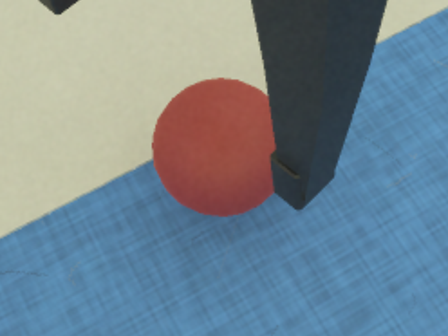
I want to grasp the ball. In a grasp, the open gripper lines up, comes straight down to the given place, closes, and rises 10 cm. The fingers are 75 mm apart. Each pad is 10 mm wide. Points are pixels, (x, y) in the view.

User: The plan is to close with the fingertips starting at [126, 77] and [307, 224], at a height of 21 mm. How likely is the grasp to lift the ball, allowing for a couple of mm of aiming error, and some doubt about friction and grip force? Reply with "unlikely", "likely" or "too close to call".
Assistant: likely
